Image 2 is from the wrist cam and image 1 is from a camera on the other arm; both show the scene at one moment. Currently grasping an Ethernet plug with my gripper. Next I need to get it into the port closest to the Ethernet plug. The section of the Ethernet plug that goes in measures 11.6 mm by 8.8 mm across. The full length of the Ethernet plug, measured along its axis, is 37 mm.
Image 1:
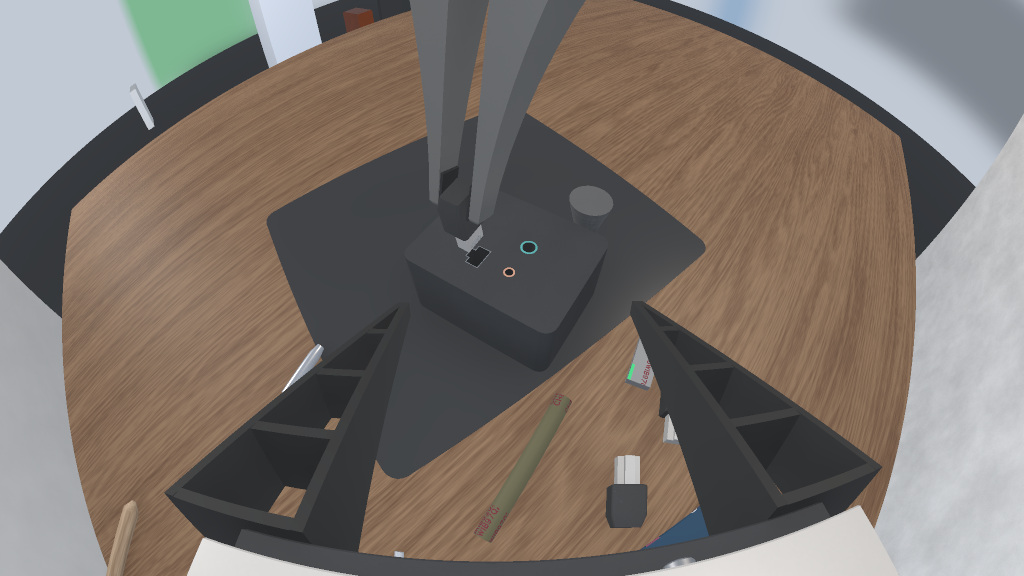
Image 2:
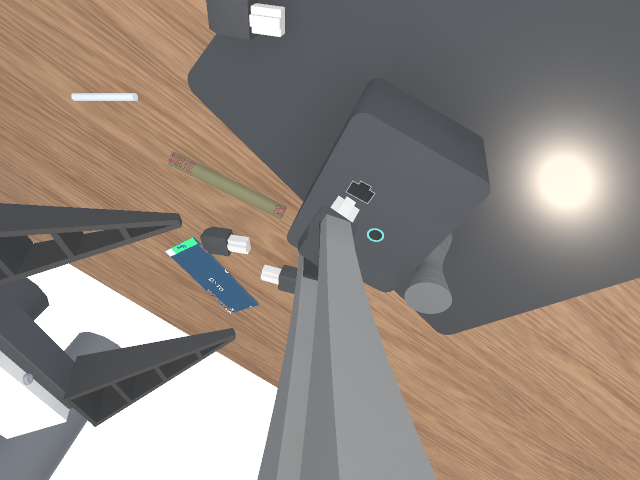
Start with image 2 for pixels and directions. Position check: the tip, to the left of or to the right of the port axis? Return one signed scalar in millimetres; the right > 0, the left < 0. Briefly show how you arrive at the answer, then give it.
Tip at (345, 207), port at (360, 192)
Gap along the axis ≈ 16.3 mm
Pushed straight in, it lands at (352, 188)
Its miss has a component of 8.9 px to the left
Scale that way ≈ 2.03 px/mm
Offset = 8.9 / 2.03 = 4.4 mm
Answer: -4.4

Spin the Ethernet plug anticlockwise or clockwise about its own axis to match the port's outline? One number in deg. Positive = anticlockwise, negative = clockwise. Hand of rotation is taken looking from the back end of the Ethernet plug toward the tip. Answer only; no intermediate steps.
2

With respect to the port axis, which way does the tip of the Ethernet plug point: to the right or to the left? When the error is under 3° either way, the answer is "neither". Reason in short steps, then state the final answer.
Tip at (345, 207)
30 mm back along its center line: (322, 244)
If it were straight, that would be at (331, 249)
The difference has a component of 9.8 px to the left
At about 2.48 px/mm, that's 9.8 / 2.48 = 4.0 mm
Its back end leans asin(4.0 / 30) = 8° that way, so its tip points to the right
Answer: Right

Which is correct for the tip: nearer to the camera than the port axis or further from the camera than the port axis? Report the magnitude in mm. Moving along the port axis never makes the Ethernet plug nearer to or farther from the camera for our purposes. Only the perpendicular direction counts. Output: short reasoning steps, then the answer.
Image 2: tip at (345, 207), port at (360, 192)
Image 1: tip at (470, 241), port at (478, 256)
Let g be the gap along the axis, d the offset away from image 2's camera, and s the offset to the right in image 2
s ≈ -4.4 mm
In image 2 it looks 8.3 mm out along the axis: 0.57 g + 0.82 d + 0.02 s = 8.3
In image 1 it looks 7.7 mm out along the axis: 0.64 g - 0.34 d + 0.69 s = 7.7
Solving: g = 16.2 mm, d = -1.0 mm
Answer: Nearer, 1.0 mm
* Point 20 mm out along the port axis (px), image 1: (475, 230)
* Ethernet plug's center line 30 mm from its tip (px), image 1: (460, 201)
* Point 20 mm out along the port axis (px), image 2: (352, 216)
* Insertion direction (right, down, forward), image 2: [0.25, -0.64, 0.73]
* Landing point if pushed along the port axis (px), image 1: (473, 262)
